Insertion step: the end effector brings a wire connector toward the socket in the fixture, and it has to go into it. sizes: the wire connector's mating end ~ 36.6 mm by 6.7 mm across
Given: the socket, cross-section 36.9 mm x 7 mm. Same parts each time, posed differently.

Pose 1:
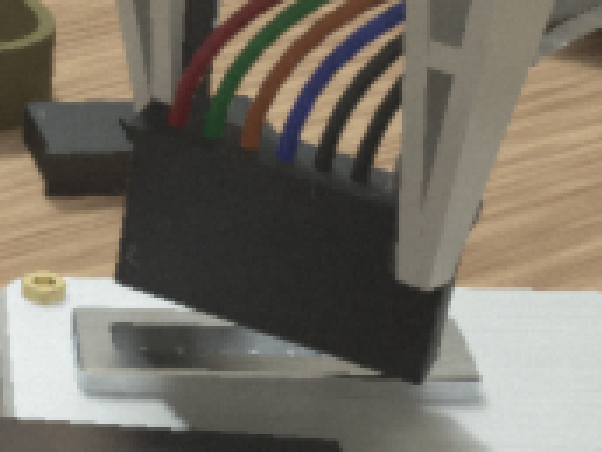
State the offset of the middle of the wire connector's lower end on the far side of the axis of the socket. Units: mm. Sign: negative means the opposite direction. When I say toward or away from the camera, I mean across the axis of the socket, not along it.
-2.1
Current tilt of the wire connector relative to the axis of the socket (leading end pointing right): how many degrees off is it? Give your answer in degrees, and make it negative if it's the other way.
-4.1
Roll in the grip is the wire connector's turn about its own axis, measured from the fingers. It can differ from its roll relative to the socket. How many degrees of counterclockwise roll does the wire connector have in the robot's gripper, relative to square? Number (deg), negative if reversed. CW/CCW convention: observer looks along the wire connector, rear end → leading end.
20.7
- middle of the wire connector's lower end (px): (272, 321)

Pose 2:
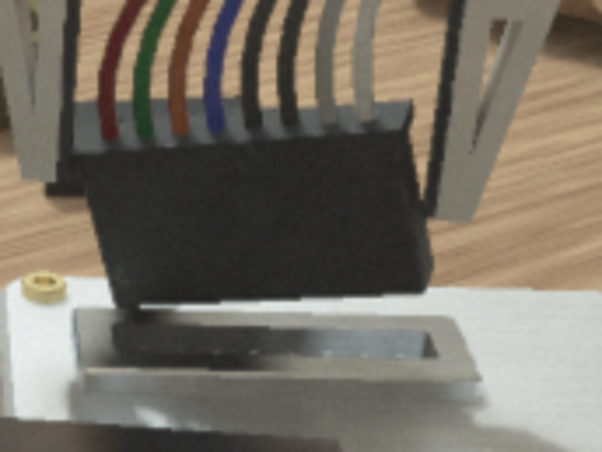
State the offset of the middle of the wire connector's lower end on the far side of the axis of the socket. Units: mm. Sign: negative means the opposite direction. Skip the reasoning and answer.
2.9
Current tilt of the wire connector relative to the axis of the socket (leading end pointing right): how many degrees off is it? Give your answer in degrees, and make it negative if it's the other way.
16.3
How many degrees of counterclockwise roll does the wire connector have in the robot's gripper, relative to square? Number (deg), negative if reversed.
-11.1
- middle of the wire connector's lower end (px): (271, 287)

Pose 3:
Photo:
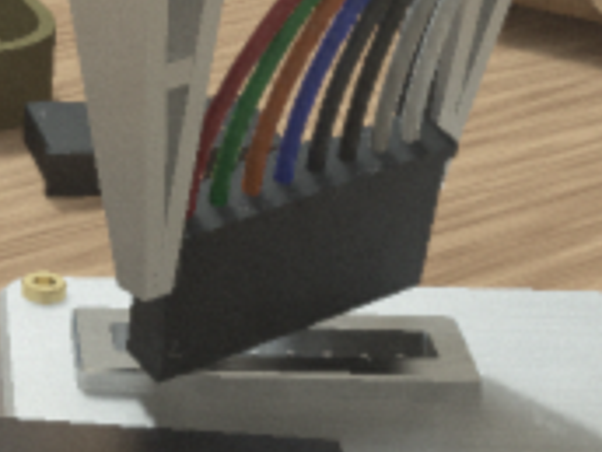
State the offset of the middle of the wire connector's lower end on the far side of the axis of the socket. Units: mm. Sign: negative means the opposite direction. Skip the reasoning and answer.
0.1
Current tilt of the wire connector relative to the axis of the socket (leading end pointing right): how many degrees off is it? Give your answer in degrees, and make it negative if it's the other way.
-2.0
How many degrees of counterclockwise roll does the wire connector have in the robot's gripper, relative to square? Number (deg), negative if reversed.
-9.9
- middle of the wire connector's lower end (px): (276, 317)

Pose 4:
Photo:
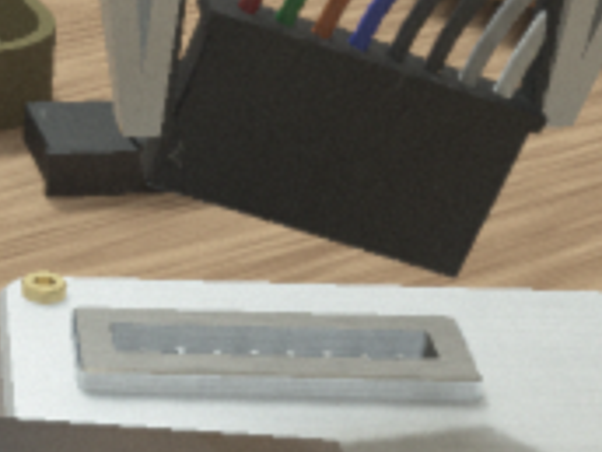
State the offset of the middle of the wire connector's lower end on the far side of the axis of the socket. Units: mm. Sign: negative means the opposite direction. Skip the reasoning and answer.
-5.2
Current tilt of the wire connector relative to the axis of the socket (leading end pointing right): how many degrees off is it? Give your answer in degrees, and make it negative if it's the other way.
-17.1
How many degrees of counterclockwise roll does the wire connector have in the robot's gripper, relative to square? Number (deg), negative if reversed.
-6.4
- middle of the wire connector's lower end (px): (298, 219)
